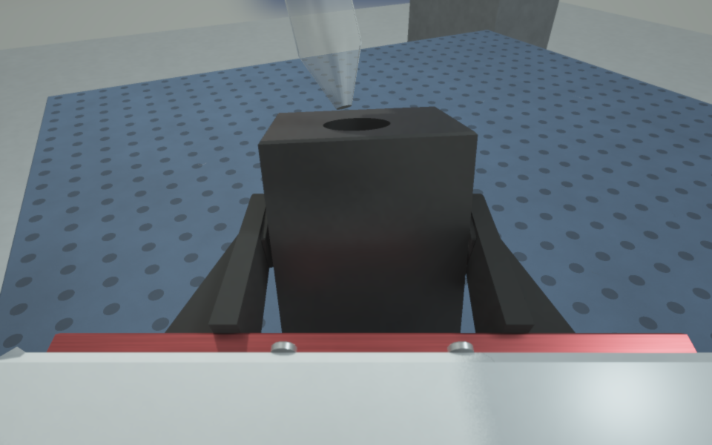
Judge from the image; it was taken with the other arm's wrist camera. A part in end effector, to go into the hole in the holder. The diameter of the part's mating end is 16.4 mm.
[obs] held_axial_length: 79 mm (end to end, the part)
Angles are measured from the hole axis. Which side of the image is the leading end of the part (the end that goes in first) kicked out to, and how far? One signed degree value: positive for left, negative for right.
-11°
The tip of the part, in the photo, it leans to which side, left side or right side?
right
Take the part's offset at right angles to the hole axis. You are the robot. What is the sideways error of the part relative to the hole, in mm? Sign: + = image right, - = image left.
-3 mm
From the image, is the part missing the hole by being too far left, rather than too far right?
Yes
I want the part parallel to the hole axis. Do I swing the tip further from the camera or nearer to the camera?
further
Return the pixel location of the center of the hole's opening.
[356, 123]
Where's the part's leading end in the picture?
[343, 107]
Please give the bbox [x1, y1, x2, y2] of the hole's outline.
[323, 117, 390, 130]
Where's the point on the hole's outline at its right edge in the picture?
[390, 122]
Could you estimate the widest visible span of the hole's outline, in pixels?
67
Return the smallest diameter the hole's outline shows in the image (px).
13
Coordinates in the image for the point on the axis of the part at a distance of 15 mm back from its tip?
[329, 48]
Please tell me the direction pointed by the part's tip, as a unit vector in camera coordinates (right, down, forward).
[0.23, 0.97, 0.09]
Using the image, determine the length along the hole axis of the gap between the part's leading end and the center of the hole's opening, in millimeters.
4
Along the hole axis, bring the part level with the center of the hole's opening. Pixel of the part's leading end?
[344, 124]
